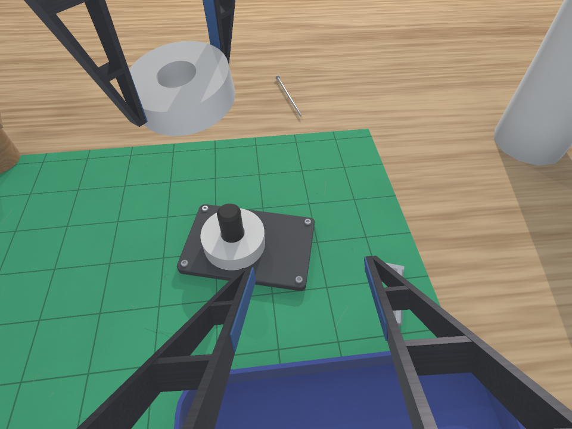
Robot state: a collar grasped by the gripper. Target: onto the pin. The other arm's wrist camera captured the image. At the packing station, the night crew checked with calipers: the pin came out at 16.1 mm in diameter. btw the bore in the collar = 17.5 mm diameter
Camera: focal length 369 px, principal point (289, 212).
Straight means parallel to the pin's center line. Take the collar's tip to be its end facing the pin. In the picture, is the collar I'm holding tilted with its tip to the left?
No
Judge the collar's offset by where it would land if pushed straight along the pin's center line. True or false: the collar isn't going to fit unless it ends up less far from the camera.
False
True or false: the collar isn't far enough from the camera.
True
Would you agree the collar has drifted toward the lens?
Yes
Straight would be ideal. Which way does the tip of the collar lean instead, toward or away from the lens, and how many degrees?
Away from the lens, 6°
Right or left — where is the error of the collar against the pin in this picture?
Left
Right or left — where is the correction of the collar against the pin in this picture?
Right
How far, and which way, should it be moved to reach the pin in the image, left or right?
9.5 mm right
